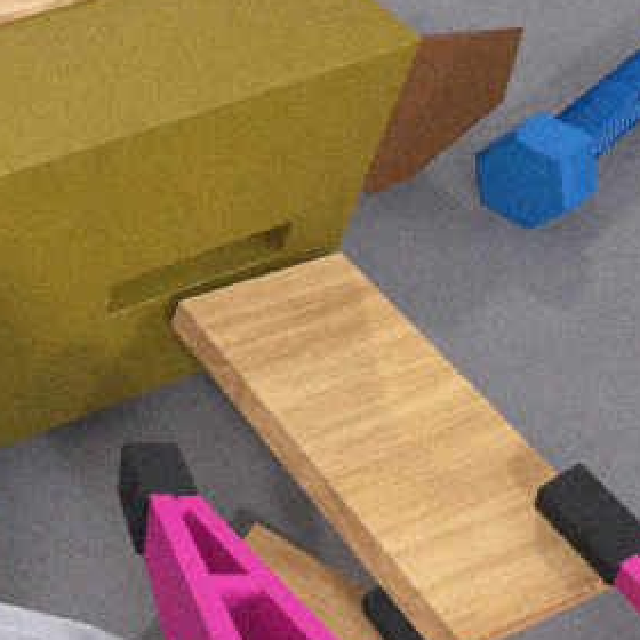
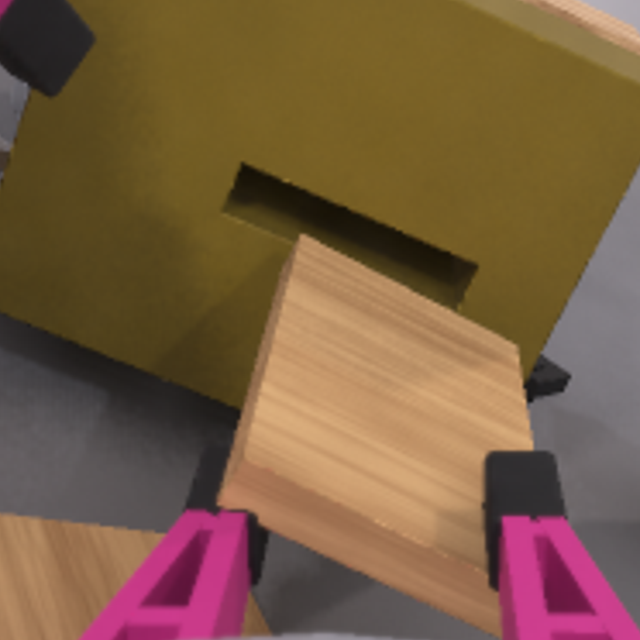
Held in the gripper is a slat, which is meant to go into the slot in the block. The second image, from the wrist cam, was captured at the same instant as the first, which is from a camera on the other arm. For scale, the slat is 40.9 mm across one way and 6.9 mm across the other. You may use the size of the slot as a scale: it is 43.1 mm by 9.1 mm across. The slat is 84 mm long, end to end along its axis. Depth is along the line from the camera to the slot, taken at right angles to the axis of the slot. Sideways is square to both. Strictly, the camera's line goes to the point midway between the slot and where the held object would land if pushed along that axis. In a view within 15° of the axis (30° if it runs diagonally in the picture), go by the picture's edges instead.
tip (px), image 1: [256, 287]
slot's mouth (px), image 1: [200, 269]
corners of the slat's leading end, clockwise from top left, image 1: [178, 300], [340, 251], [328, 275], [170, 324]
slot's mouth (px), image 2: [351, 239]
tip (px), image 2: [400, 306]
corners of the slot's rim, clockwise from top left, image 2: [241, 163], [478, 266], [455, 312], [222, 212]
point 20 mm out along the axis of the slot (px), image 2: [345, 278]
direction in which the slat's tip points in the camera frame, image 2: [0.02, -0.43, 0.90]
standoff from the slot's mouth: 5.1 mm
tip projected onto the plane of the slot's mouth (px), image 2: [401, 296]
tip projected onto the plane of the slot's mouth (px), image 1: [242, 271]
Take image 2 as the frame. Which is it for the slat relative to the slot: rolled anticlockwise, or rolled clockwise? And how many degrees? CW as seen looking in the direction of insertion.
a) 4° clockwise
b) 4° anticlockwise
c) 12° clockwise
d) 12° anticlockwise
a
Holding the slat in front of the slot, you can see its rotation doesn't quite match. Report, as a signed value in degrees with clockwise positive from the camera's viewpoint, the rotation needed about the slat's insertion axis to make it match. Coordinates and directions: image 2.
-4 degrees
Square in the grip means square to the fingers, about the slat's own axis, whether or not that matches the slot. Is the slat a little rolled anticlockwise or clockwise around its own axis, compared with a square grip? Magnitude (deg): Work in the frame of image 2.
clockwise, 28°
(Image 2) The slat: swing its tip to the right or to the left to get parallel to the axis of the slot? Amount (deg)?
0°
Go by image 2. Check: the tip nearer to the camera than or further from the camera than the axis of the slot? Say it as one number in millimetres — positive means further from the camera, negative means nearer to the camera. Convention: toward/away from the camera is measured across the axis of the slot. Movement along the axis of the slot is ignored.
9.2
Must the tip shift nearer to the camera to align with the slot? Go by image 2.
yes
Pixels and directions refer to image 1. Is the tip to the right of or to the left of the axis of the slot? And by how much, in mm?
right, 6.0 mm
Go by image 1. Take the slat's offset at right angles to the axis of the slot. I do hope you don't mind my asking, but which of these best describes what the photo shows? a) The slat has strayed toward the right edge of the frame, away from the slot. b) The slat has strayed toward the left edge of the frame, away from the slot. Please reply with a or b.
a
